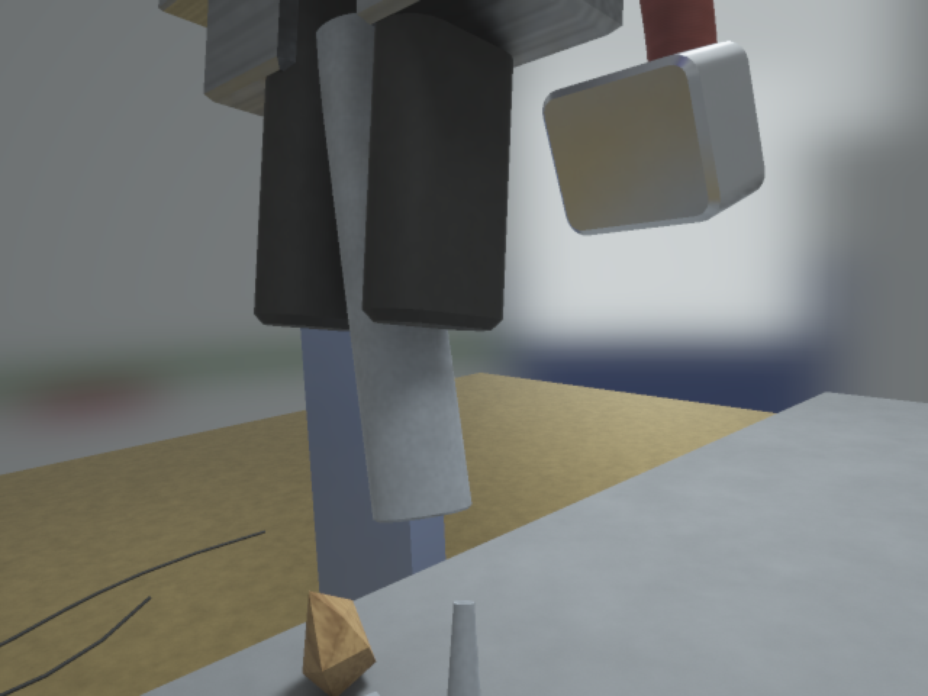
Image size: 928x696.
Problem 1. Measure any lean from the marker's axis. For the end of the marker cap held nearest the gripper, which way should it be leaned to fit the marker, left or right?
right
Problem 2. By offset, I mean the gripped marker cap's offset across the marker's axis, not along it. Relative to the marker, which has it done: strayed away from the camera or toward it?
away
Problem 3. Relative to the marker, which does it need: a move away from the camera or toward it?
toward
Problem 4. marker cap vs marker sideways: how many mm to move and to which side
4.3 mm, right
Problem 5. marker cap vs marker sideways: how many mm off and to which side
4.3 mm, left
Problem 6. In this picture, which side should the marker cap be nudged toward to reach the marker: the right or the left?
It should be nudged toward the right.
